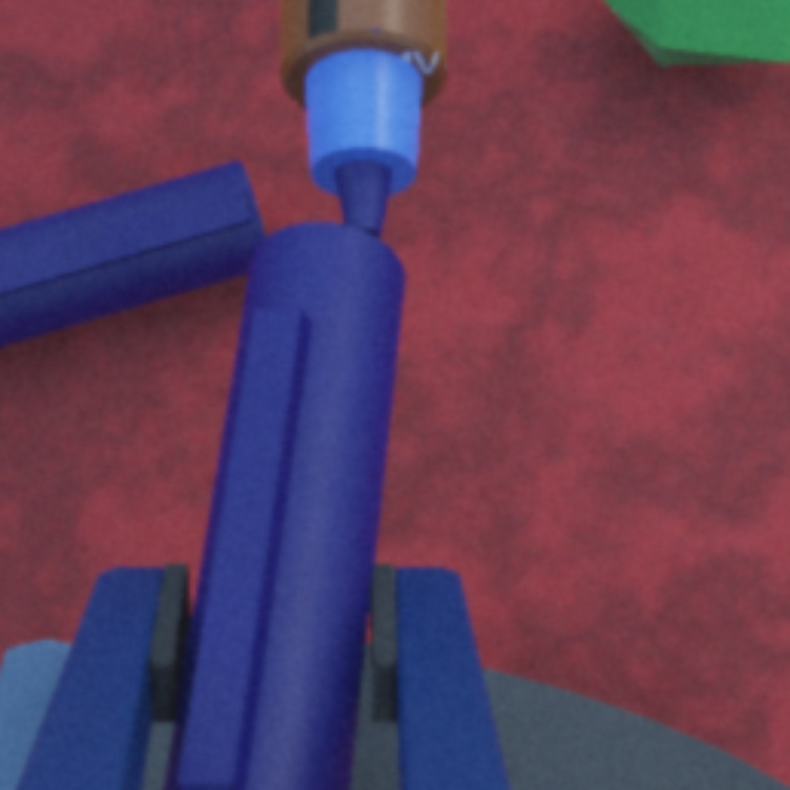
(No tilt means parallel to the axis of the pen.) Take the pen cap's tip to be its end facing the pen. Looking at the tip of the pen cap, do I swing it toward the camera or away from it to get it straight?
Toward
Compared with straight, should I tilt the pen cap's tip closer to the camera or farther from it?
Closer to the camera.
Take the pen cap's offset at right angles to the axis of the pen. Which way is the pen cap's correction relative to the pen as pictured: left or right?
Right
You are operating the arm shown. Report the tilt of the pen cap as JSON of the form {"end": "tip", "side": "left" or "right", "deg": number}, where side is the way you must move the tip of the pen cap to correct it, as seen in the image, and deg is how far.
{"end": "tip", "side": "left", "deg": 6}
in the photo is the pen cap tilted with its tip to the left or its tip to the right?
right
